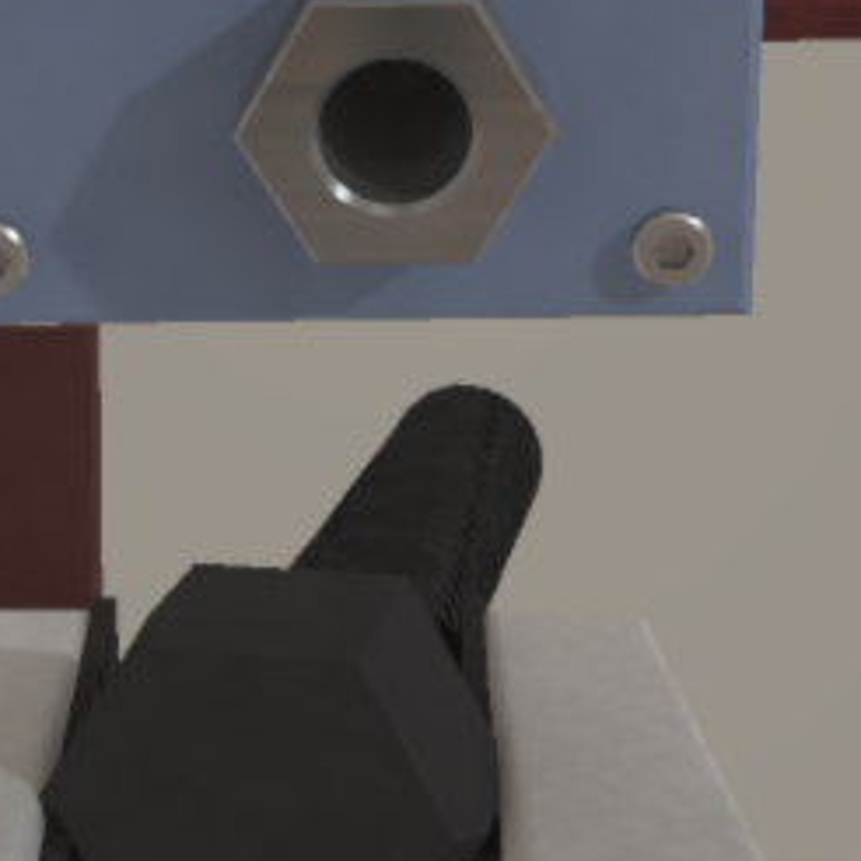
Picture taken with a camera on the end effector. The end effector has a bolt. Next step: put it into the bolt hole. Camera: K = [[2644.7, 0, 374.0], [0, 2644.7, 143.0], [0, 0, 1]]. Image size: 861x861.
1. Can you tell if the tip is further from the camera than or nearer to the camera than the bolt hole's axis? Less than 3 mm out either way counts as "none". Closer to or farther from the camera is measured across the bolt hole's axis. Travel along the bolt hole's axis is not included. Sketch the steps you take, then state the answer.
Tip at (467, 459), bolt hole at (394, 135)
Gap along the axis ≈ 31.1 mm
Pushed straight in, it lands at (450, 232)
Its miss has a component of 99.5 px further from the camera
Scale that way ≈ 15.34 px/mm
Offset = 99.5 / 15.34 = 6.5 mm
So: Further
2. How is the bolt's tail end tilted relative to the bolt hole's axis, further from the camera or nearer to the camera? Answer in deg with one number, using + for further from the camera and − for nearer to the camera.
-14
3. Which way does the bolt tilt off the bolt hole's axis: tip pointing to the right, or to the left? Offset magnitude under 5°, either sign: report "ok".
Right
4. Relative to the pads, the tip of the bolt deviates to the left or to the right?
Right
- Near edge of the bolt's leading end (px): (466, 384)
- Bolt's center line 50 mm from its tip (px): (270, 797)
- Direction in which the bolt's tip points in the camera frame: [0.16, -0.10, 0.98]
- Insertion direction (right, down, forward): [0.00, -0.34, 0.94]
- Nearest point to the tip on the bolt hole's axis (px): (399, 344)
